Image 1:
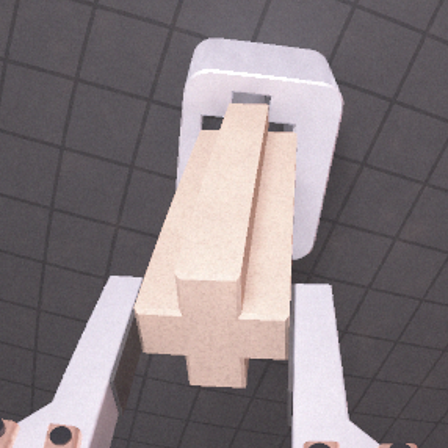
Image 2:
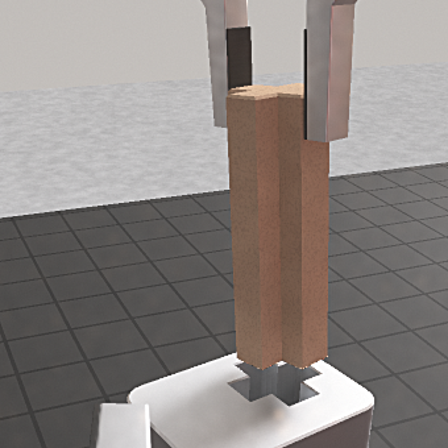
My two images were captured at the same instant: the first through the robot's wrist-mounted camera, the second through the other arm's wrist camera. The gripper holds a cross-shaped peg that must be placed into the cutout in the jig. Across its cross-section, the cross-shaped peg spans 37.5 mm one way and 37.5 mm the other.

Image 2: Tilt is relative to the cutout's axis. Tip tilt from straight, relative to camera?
5° toward the camera.

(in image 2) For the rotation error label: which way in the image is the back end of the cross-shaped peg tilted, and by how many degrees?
Left, 4°

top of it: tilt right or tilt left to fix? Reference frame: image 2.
right

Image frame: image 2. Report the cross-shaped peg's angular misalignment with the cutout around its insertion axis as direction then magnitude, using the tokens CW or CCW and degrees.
CCW 7

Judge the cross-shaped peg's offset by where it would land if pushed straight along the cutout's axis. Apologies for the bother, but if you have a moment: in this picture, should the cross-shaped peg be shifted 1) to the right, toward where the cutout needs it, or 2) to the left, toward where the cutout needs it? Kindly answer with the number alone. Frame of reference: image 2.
2

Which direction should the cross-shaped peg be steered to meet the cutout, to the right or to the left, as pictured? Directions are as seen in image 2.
It should be steered to the left.

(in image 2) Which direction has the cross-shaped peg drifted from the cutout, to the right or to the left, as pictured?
It has drifted to the right.
